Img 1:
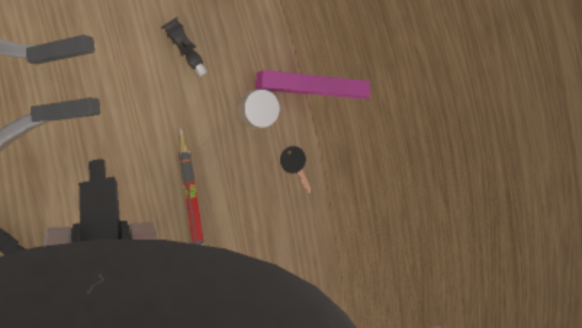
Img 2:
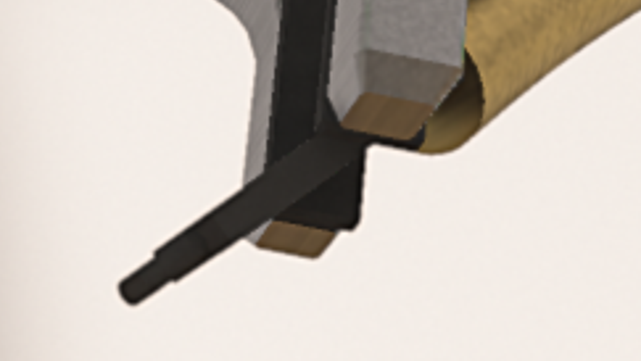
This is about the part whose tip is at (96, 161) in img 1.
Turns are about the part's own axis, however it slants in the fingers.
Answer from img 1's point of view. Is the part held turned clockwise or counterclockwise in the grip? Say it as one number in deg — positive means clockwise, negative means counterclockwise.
-14

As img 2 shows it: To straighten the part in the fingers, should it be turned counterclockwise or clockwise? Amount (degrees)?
counterclockwise, 14°

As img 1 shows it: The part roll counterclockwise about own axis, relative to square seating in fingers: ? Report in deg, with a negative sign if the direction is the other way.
14

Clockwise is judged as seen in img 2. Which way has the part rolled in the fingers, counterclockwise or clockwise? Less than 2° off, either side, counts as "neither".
clockwise
